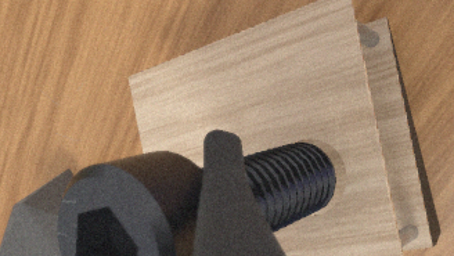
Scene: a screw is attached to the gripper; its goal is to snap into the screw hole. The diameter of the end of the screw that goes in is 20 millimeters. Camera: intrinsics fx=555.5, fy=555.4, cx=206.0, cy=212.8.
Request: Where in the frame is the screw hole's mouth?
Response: (309, 177)
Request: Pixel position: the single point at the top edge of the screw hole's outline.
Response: (304, 139)
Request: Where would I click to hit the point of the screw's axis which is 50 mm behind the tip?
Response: (183, 223)
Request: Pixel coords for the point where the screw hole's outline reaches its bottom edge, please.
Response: (313, 215)
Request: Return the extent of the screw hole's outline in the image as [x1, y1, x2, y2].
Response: [274, 139, 346, 215]
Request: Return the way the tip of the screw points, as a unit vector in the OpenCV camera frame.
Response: [0.63, -0.24, 0.74]
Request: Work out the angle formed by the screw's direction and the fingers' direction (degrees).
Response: 41°
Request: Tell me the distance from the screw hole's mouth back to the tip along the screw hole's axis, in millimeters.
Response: 4.5 mm
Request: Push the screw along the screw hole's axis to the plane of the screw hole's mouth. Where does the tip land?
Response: (310, 176)
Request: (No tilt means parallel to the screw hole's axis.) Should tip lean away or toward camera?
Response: away
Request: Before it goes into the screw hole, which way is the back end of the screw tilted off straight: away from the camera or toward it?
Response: The back end is tilted 8° away from the camera.
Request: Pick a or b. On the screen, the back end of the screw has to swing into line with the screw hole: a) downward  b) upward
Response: b
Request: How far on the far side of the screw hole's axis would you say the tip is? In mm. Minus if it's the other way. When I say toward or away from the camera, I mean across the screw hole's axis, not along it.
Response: -0.5
